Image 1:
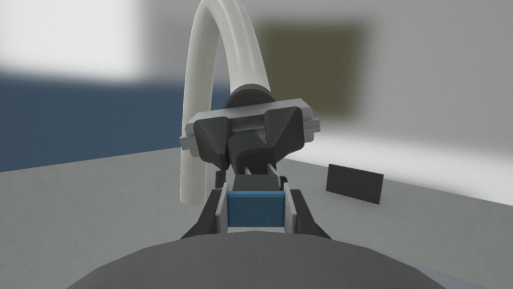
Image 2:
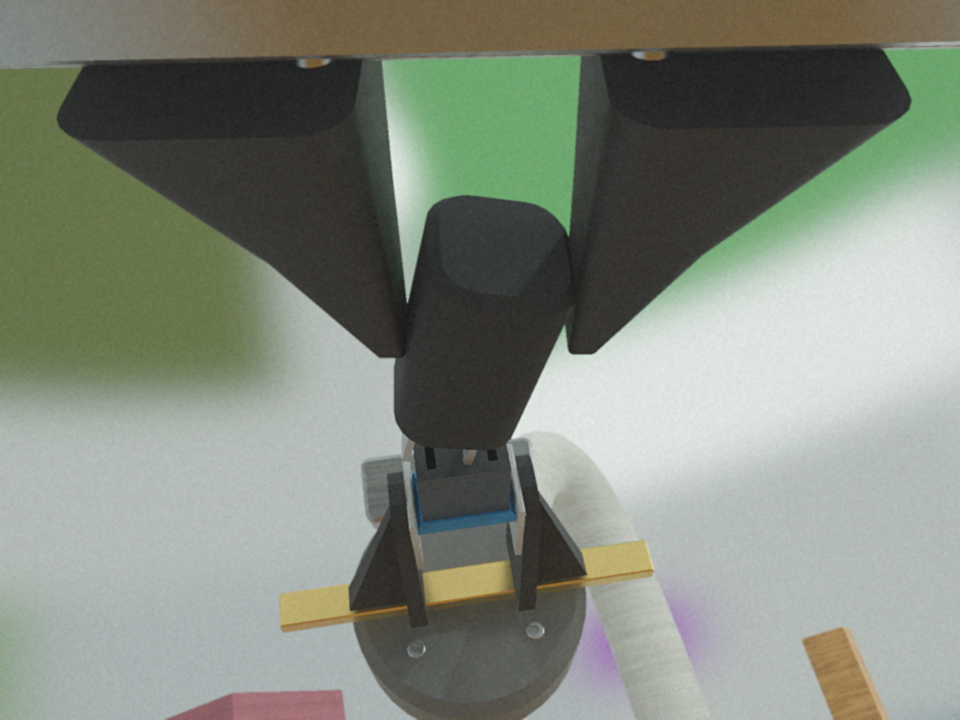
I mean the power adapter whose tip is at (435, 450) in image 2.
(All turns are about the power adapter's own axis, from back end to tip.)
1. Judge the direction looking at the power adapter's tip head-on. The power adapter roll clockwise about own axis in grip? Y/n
Yes
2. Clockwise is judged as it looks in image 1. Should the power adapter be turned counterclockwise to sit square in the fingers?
Yes
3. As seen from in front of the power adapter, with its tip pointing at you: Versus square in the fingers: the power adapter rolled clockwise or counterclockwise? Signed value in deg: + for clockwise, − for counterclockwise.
3
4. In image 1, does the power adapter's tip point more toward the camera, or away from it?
Toward
